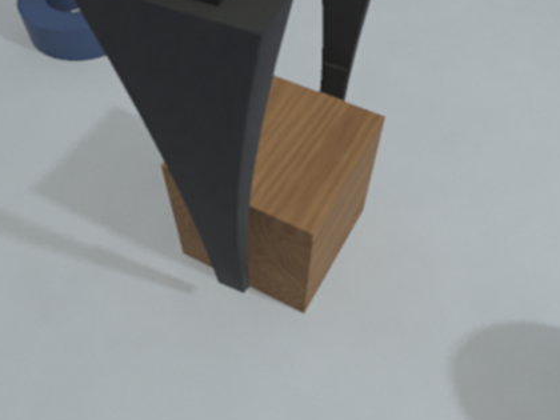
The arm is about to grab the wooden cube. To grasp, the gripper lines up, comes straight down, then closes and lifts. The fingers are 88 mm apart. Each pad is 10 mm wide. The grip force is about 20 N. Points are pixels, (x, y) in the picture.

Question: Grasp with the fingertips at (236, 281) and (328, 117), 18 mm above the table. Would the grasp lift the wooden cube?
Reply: Yes.
